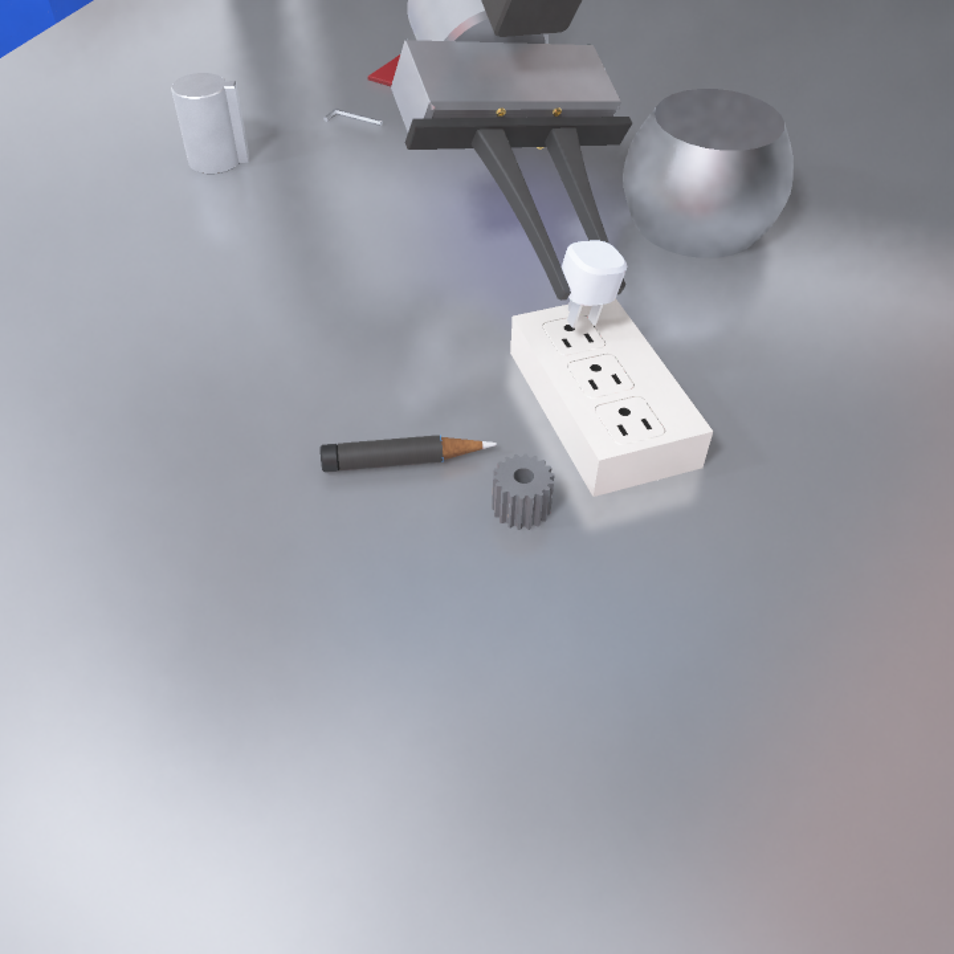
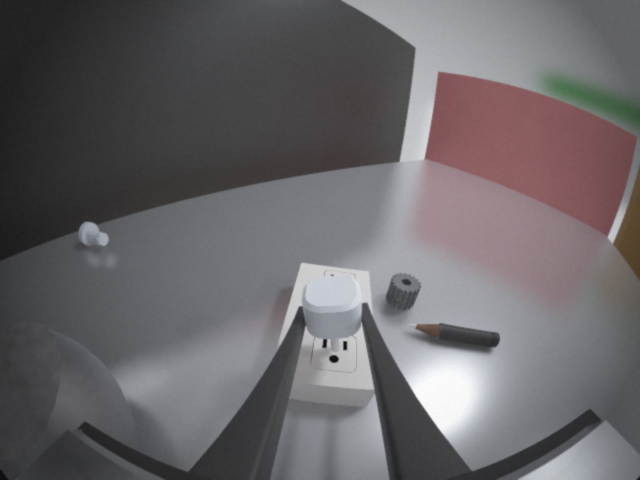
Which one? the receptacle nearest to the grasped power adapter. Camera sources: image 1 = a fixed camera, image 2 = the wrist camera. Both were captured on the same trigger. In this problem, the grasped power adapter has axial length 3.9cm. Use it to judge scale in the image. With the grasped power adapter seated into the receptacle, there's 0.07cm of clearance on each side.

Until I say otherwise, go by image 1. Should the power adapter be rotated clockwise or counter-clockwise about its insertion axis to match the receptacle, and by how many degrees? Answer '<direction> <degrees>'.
clockwise 4

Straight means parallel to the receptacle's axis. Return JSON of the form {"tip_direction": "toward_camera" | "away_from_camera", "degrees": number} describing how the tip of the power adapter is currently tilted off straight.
{"tip_direction": "toward_camera", "degrees": 3}

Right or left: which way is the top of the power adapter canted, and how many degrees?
Right, 10 degrees

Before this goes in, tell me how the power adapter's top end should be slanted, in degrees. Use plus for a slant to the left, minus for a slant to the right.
+10°
